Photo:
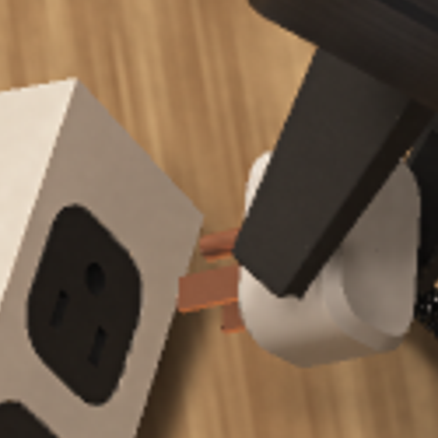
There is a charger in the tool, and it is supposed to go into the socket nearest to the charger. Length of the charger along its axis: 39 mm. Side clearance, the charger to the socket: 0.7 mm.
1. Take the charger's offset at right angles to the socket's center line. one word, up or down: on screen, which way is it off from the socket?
up

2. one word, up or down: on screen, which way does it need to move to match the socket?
down

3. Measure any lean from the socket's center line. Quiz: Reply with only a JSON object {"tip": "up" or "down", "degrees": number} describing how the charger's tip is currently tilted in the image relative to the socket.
{"tip": "down", "degrees": 4}

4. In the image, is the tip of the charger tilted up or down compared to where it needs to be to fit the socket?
down

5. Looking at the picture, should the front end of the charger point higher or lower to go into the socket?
higher

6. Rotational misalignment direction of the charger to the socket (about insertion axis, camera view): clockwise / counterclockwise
counterclockwise

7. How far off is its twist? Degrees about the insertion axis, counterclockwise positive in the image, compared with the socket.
+15

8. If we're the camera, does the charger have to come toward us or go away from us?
toward us

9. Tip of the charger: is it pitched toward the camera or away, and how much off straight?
Away, 2°

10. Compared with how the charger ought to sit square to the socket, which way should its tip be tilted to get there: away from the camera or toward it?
Toward it
